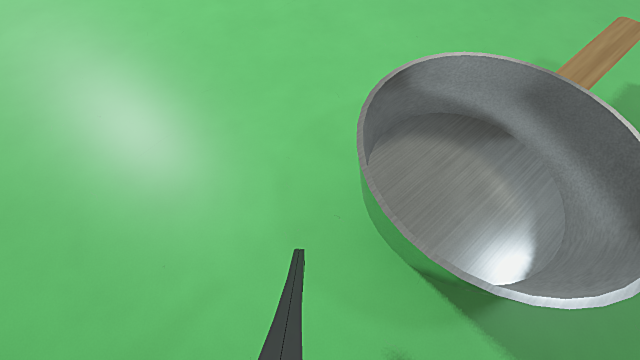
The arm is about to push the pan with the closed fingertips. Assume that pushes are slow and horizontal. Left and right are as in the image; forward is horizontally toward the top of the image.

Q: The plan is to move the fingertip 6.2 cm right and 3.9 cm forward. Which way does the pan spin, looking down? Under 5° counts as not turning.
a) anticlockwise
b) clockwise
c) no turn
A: c

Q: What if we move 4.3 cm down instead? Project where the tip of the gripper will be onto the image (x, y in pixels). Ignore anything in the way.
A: (305, 269)

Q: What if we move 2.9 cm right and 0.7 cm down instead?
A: (363, 257)
